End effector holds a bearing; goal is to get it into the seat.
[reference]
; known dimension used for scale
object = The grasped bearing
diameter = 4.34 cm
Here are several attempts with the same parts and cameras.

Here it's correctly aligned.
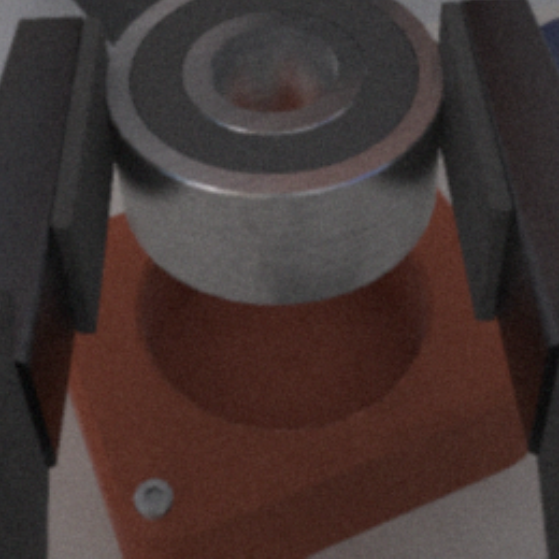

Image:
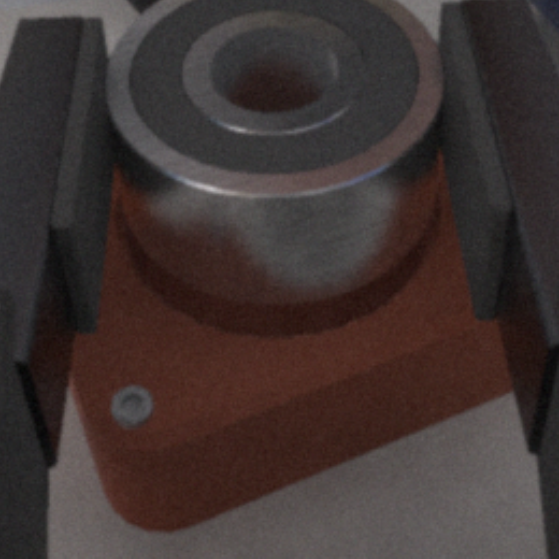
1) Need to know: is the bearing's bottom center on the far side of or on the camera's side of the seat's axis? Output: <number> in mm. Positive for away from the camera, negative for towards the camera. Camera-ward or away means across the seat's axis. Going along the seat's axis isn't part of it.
0.0
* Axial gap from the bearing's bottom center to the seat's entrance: 5.3 mm

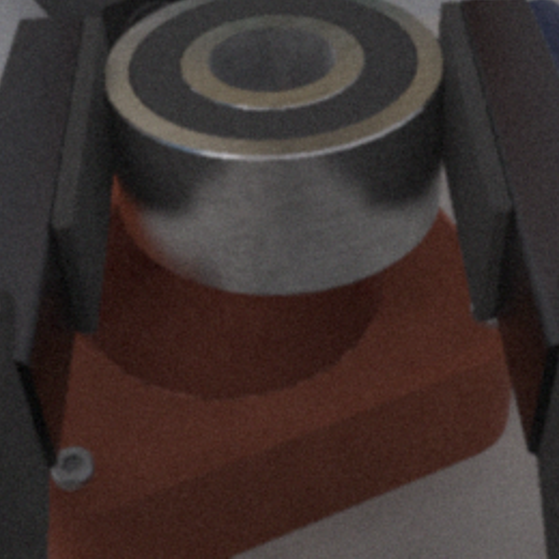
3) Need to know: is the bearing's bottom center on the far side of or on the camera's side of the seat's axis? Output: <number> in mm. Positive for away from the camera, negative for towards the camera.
1.3
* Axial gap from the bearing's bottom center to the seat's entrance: 13.3 mm
